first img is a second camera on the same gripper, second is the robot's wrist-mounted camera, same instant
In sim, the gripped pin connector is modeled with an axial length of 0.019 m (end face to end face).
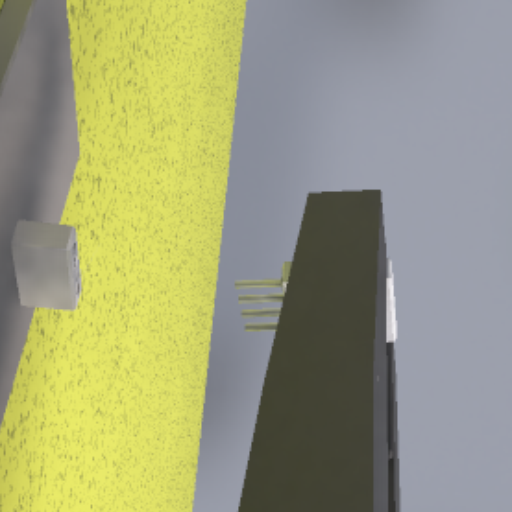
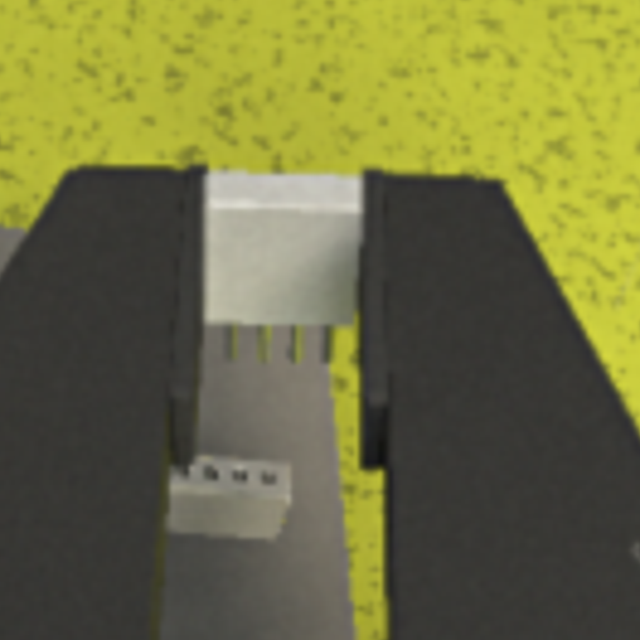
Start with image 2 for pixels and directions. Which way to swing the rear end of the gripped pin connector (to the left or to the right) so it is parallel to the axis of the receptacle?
Right
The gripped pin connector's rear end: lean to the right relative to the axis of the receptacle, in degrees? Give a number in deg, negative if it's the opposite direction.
-12
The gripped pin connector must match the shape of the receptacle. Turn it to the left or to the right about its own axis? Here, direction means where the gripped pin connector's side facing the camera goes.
Right
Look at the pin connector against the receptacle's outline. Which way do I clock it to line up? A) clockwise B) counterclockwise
B
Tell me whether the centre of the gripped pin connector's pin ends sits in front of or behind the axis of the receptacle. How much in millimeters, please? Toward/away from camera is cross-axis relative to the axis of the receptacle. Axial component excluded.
2.8 mm in front
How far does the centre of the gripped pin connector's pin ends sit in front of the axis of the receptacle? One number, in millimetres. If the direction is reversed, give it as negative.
2.8
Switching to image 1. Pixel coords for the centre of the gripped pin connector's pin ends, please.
(240, 306)
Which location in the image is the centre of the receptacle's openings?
(76, 269)
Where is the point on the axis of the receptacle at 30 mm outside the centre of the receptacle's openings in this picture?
(320, 295)
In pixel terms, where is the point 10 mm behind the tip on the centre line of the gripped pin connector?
(321, 303)
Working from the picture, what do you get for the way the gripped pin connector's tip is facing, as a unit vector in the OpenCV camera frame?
[-1.00, 0.04, 0.04]
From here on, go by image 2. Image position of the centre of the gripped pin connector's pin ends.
(279, 358)
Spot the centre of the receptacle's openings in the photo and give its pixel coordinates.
(226, 474)
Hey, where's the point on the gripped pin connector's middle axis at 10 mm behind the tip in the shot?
(281, 272)
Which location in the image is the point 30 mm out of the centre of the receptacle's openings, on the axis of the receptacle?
(304, 248)
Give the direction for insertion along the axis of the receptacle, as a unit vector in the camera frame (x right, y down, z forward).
[-0.24, 0.68, 0.70]
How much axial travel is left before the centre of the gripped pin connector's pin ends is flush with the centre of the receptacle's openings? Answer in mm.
20.3 mm
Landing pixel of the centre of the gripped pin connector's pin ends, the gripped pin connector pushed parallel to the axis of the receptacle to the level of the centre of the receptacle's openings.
(228, 502)
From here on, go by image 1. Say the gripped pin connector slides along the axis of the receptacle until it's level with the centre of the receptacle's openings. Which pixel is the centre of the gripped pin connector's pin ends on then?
(71, 288)
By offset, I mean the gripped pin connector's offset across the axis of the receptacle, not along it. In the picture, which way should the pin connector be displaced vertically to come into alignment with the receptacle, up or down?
Up
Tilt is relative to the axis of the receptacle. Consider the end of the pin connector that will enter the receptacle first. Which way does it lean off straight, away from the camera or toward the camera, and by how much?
Away from the camera, 8°
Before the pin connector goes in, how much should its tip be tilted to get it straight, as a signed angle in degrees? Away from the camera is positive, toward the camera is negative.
-8°
